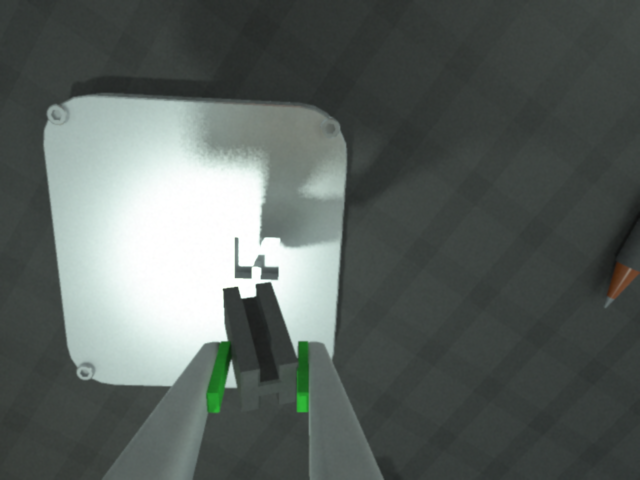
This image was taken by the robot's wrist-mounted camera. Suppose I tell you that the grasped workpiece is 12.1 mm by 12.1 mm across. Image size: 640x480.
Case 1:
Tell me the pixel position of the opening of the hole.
x=256, y=258
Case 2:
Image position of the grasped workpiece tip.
x=247, y=302
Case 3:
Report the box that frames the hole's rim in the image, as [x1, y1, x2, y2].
[233, 236, 279, 280]
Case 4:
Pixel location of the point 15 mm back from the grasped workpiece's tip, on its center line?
x=258, y=343
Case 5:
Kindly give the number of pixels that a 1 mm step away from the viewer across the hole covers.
3.1
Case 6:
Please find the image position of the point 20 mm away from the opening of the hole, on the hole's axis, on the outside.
x=250, y=285
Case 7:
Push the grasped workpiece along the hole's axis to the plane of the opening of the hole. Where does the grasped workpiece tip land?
x=256, y=260
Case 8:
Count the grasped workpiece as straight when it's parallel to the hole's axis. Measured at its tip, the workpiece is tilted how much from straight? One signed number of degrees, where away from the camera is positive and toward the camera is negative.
-11.3°
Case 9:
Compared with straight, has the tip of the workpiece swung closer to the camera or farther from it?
closer
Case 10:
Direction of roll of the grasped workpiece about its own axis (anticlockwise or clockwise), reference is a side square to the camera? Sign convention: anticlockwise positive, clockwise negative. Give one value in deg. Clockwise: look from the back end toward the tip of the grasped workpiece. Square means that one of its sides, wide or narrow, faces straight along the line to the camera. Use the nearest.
-10.1
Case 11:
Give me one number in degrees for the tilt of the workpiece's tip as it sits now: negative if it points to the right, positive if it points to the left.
+17.9°
